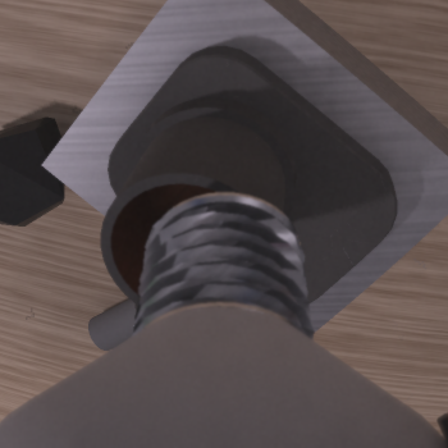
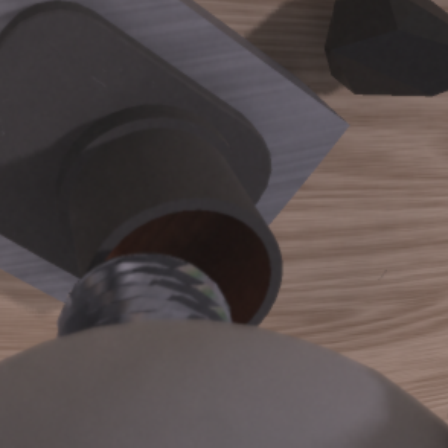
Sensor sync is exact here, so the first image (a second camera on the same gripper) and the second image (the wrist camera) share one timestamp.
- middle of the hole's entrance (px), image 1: (186, 254)
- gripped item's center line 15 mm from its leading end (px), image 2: (149, 377)
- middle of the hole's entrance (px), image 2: (185, 286)
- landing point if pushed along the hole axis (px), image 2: (140, 310)
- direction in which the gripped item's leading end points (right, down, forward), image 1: [0.06, -0.40, 0.91]

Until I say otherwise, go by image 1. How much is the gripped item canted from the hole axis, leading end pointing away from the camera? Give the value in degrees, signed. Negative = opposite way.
-6

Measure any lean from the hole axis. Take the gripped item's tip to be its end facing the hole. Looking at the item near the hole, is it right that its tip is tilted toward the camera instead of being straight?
Yes

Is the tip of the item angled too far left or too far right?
Too far left

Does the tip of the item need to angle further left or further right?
Further right

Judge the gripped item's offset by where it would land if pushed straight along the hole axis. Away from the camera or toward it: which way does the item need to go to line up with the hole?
away
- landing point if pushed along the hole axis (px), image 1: (227, 240)
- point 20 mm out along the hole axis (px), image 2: (218, 368)
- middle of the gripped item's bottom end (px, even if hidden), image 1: (224, 251)
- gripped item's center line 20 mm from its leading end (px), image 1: (222, 341)
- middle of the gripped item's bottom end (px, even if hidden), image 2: (144, 324)

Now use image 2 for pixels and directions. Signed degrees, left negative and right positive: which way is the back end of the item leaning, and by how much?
-5°

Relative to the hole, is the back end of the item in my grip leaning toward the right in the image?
No
